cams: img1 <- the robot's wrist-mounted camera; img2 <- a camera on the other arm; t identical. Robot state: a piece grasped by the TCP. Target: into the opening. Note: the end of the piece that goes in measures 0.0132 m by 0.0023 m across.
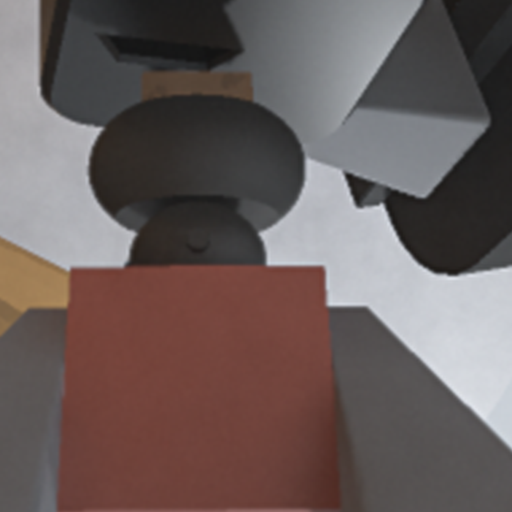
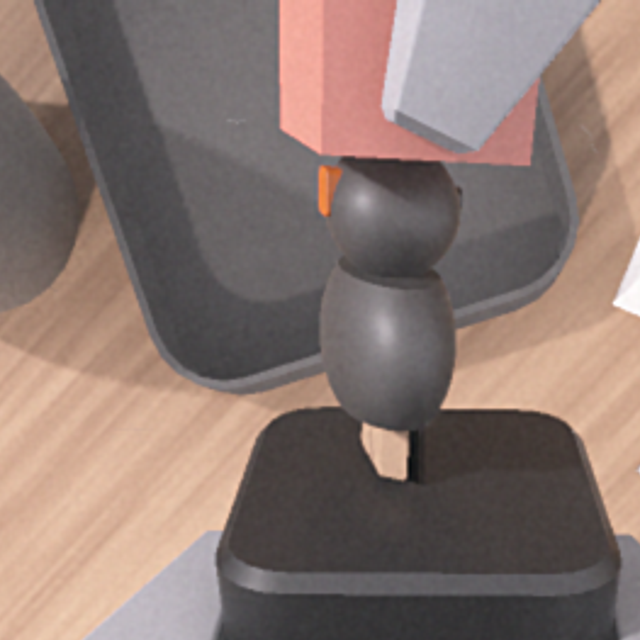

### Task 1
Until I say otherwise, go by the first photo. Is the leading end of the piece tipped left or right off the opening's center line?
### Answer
Right

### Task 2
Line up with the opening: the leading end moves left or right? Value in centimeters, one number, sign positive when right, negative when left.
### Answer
-0.34

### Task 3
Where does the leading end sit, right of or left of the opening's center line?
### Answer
Right

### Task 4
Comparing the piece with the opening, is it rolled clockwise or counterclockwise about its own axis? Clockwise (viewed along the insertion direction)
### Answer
Counterclockwise

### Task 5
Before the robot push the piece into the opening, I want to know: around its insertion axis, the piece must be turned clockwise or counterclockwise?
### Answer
Clockwise

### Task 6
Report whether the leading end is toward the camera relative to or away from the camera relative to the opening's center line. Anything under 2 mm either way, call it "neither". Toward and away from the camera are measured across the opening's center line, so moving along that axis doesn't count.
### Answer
Away

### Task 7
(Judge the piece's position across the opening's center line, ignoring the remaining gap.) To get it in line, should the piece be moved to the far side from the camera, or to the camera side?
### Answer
To the camera side, 3.4 mm.

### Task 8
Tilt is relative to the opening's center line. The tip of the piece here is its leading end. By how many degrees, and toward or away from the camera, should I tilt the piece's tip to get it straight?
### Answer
4 degrees, toward the camera.

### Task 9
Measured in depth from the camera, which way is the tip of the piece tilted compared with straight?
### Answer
Away from the camera
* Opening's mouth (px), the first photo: [167, 54]
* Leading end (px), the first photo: [196, 77]
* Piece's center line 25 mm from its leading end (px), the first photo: [197, 258]
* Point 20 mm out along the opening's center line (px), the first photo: [176, 204]
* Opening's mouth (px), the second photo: [403, 450]
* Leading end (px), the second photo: [381, 458]
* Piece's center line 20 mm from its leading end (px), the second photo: [388, 268]
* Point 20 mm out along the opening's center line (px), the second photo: [402, 269]
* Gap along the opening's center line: 0.09 cm
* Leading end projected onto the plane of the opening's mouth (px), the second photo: [381, 466]
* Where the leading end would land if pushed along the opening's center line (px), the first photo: [196, 70]
